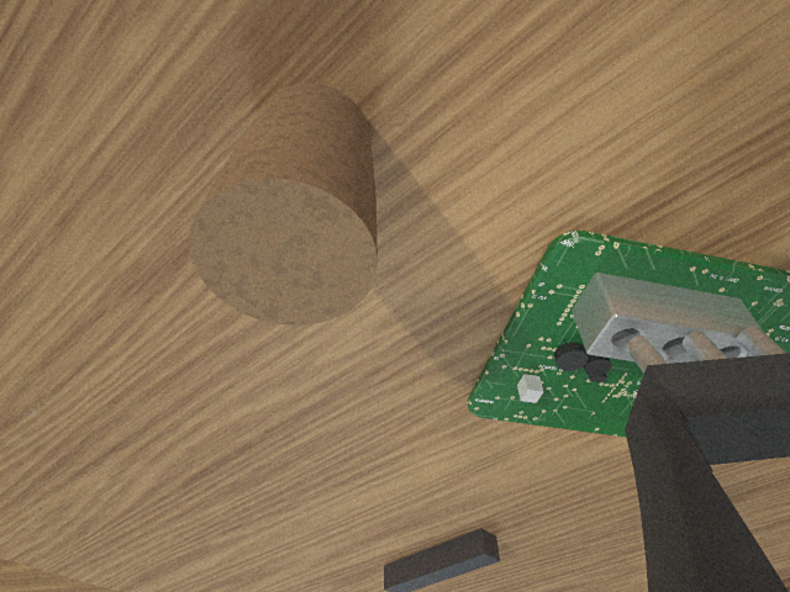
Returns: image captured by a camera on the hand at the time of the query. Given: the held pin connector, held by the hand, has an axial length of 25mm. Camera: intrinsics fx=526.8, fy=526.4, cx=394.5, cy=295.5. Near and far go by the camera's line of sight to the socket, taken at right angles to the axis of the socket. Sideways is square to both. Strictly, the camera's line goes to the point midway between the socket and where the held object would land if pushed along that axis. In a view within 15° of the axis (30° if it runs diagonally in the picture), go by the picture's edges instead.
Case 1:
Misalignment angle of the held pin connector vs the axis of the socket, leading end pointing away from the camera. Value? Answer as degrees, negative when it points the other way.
+2
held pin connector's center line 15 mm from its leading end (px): (741, 392)
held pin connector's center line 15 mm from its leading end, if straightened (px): (728, 400)
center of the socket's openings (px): (678, 348)
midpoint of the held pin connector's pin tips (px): (693, 339)
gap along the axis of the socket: 1.9 mm

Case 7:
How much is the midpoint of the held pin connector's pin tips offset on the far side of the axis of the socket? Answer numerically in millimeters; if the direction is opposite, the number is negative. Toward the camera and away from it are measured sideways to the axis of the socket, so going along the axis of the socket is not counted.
-3.5

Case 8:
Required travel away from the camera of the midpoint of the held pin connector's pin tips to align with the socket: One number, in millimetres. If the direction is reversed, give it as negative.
+3.5

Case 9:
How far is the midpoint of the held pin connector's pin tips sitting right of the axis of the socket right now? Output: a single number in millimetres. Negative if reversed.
+3.4
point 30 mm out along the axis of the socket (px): (747, 480)

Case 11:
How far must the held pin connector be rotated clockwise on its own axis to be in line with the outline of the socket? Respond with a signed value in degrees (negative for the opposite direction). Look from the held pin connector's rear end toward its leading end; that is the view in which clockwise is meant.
+13

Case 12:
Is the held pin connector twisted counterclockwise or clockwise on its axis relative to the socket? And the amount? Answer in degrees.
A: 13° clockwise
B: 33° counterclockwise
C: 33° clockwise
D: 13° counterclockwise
D
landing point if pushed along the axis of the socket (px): (690, 333)
